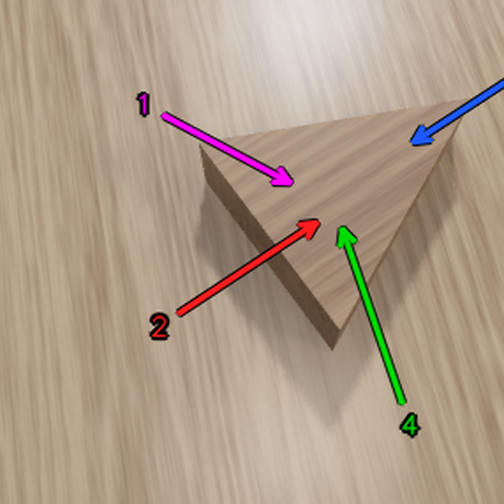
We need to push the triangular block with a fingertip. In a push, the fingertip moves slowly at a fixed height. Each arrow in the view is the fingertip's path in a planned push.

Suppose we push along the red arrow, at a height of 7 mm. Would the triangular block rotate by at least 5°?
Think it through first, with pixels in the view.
The push goes from (179, 312) to (316, 223).
In the view, it goes mostly right.
The center of mass is at (334, 202). Projected to the push's height, it's at (333, 210).
The push's line passes through the center of mass.
Pushing right, through the center of mass, slides it with almost no turn.
Answer: No.
